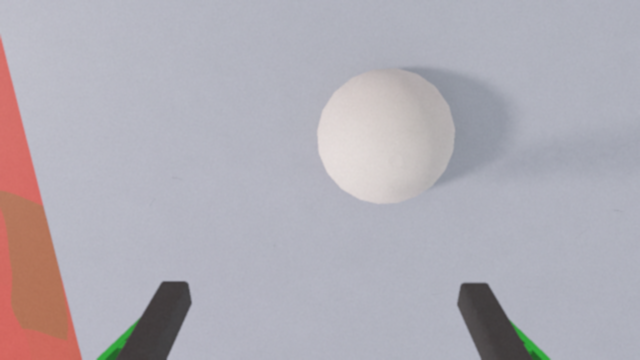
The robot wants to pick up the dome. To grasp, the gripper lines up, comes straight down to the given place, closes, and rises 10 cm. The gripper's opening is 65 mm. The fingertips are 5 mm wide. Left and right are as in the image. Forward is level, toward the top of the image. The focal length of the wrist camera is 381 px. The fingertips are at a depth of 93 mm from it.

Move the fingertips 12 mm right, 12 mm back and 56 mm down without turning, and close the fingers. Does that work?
No
